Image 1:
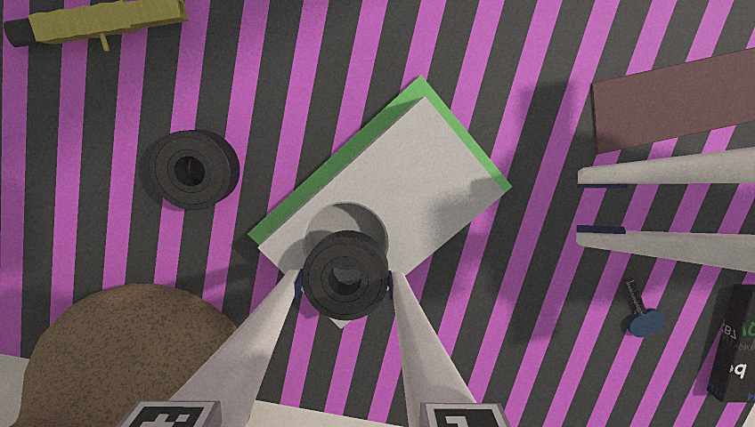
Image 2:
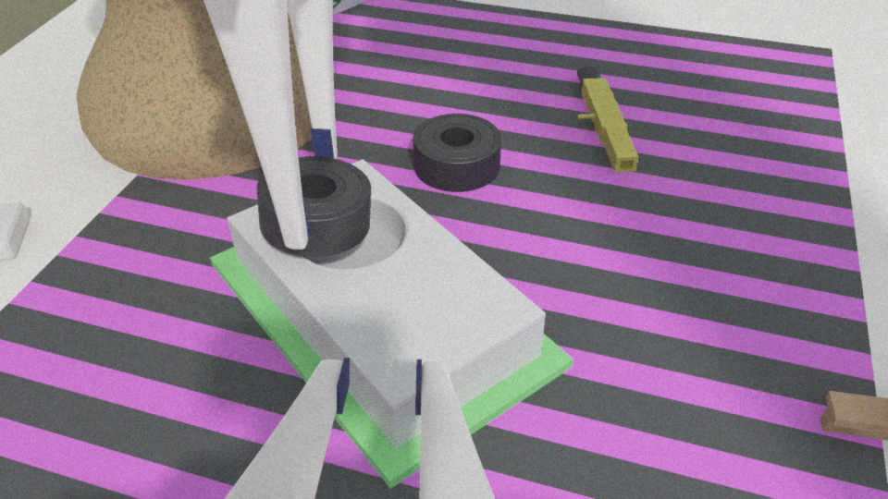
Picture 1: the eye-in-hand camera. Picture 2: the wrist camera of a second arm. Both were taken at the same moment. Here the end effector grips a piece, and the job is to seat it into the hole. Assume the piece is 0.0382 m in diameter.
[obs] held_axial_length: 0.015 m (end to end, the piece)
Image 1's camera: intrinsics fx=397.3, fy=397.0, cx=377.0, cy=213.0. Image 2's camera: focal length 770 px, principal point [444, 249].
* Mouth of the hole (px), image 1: [345, 243]
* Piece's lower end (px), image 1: [348, 269]
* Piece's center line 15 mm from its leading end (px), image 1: [344, 279]
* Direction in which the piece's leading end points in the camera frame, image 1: [0.04, -0.15, 0.99]
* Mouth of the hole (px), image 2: [350, 228]
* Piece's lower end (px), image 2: [315, 222]
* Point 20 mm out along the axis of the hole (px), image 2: [345, 183]
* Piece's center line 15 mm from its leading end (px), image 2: [314, 186]
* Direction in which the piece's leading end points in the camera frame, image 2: [-0.09, 0.77, 0.63]
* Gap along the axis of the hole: 3.7 mm
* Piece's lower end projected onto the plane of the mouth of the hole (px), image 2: [316, 230]
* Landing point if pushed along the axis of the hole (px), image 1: [348, 266]

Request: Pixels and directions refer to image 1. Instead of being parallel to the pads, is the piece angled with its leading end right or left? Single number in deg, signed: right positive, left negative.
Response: +4

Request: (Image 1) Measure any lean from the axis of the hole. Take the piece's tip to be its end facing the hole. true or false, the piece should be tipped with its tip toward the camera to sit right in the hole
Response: true

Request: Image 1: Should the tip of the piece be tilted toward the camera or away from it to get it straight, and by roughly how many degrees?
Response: Toward the camera, 5°

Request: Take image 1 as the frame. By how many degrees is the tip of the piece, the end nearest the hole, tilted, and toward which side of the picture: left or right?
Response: 4° to the right

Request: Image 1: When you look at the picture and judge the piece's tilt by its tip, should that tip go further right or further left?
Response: The tip should go further left.

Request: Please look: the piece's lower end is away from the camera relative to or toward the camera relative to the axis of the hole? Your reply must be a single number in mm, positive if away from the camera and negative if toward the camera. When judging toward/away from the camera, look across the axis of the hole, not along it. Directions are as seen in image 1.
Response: +11.4

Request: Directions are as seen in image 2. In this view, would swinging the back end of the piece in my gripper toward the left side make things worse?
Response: No

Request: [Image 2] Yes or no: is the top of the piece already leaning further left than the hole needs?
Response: no

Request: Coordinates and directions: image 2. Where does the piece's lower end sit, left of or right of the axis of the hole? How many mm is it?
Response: Left, 11.7 mm

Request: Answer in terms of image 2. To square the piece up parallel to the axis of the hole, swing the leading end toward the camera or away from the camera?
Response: Away

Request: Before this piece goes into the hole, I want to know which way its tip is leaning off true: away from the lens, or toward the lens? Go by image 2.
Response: Toward the lens
